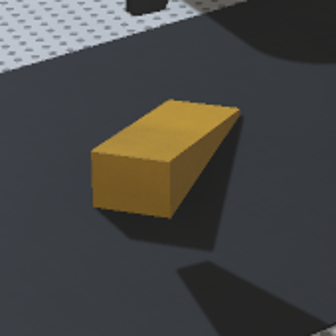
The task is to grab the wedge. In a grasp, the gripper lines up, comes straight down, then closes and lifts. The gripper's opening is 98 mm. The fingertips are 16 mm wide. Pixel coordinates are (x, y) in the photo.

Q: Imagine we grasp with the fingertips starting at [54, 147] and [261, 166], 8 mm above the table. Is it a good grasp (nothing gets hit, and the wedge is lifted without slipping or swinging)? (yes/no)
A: yes
